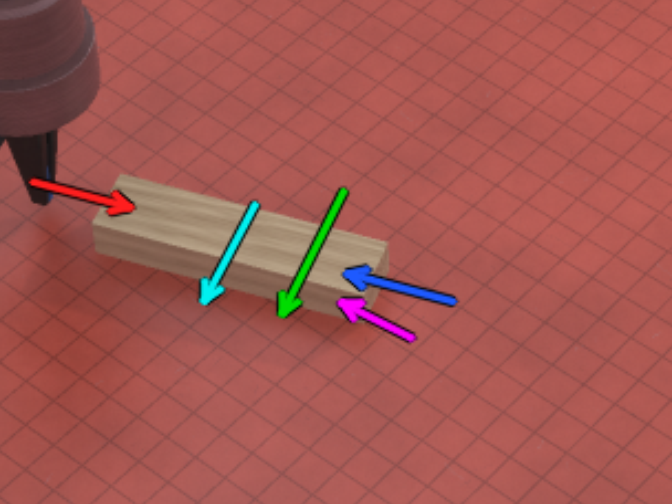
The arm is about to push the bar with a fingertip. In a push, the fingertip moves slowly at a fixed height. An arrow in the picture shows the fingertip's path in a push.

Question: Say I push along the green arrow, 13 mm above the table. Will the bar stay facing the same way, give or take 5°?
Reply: No.
